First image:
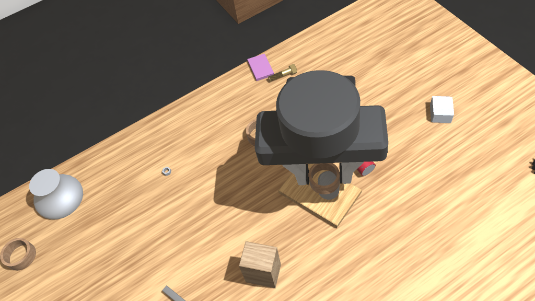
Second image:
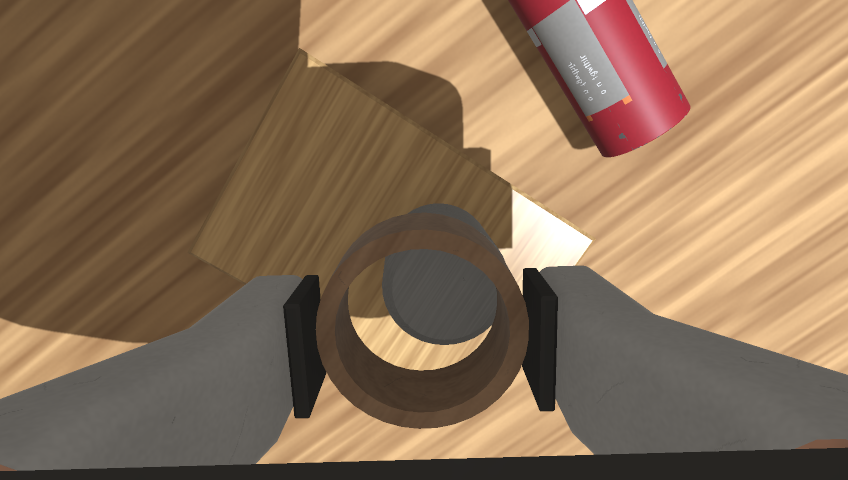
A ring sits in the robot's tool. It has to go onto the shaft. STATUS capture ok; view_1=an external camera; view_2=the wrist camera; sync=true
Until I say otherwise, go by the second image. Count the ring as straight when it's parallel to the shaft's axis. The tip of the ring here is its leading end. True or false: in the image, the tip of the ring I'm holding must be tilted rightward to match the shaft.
False
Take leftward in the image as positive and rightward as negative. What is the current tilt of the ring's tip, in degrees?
-2°
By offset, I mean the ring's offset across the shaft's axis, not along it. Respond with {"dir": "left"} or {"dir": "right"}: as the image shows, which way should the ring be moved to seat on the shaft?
{"dir": "right"}
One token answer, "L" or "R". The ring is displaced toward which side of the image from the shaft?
L
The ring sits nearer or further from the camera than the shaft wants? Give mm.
Further, 1.4 mm.
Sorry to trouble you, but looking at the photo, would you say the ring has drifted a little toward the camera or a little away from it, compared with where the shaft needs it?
away
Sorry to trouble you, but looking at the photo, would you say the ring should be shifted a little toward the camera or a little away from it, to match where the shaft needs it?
toward
